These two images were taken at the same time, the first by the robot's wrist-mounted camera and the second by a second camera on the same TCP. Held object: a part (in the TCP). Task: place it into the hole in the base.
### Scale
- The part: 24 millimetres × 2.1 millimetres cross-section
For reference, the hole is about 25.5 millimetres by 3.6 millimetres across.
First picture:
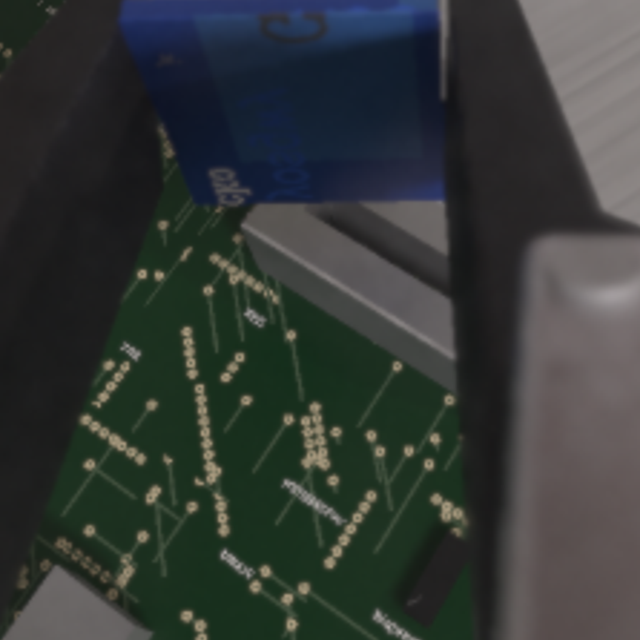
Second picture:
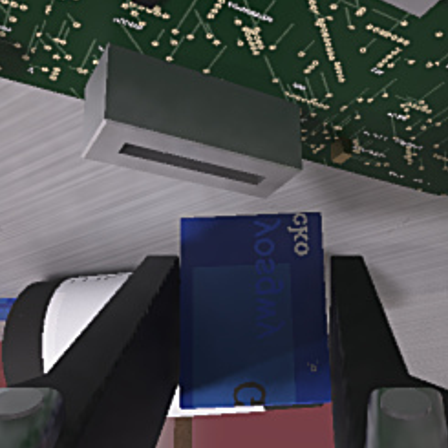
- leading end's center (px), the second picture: [251, 216]
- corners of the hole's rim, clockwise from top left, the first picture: [323, 181], [539, 311], [520, 343], [302, 209]
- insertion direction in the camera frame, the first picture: [0.05, 0.50, 0.86]
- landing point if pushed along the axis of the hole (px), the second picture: [250, 173]
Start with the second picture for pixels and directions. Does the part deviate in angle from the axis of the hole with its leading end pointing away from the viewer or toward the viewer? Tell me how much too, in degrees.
4 deg toward
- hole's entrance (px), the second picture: [195, 165]
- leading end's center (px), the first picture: [321, 193]
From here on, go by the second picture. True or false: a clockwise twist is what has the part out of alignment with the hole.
False
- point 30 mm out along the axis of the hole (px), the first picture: [404, 131]
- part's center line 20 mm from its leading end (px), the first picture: [297, 86]
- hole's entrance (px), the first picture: [418, 259]
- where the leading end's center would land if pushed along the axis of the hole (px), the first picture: [329, 224]
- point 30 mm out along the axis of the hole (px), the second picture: [194, 338]
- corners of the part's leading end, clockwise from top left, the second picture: [180, 217], [321, 211], [320, 215], [182, 221]
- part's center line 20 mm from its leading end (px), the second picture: [254, 331]
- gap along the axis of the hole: 8.2 mm
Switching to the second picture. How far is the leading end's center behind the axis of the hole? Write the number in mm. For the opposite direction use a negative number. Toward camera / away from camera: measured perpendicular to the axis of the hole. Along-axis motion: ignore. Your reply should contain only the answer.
2.7
